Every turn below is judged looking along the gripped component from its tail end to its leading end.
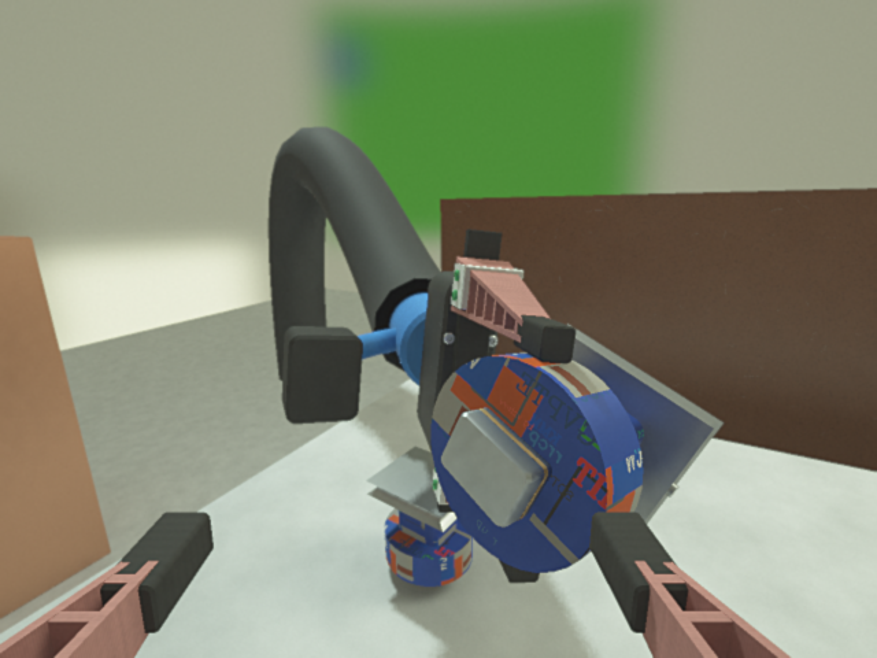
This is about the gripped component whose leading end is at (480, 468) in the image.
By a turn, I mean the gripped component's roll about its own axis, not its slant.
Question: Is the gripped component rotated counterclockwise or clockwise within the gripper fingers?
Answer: counterclockwise
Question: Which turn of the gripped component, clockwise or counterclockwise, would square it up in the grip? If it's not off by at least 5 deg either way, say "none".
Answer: clockwise
